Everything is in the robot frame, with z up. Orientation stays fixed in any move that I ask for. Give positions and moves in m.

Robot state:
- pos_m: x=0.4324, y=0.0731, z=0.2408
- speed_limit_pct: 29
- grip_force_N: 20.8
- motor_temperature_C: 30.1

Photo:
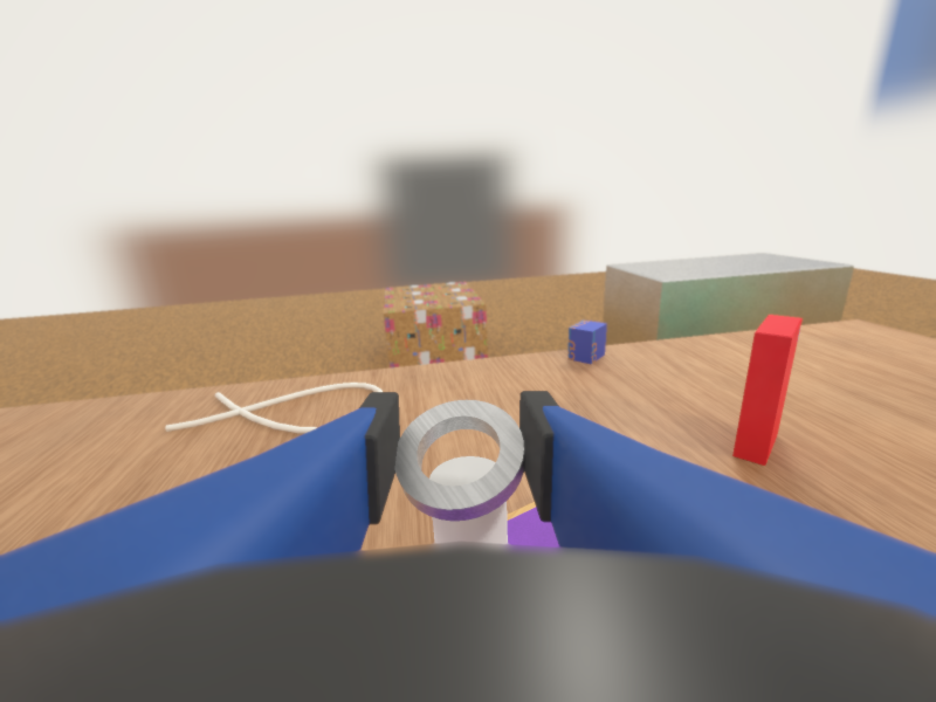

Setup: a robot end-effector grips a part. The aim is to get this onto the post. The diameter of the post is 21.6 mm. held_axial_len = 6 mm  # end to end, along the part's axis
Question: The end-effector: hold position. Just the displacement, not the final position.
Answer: x=0.0000, y=0.0000, z=0.0000
